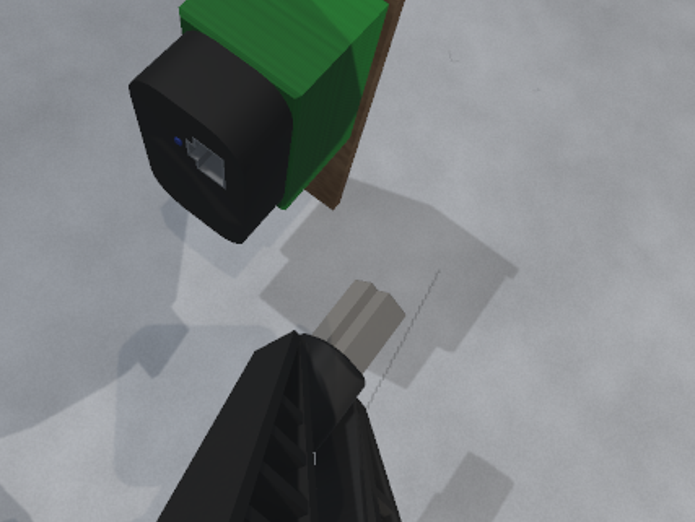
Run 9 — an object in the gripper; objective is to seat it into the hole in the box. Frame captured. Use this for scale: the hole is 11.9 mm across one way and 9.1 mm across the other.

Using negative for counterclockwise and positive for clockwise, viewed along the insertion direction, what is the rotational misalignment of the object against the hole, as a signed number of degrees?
+38°
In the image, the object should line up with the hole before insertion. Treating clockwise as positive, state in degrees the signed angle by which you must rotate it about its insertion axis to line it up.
-38°
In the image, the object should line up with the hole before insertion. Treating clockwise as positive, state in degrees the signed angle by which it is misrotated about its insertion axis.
+38°
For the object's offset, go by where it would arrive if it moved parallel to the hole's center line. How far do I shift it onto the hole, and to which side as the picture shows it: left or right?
44 mm to the left
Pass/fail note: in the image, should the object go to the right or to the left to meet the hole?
To the left
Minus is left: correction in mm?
-44 mm
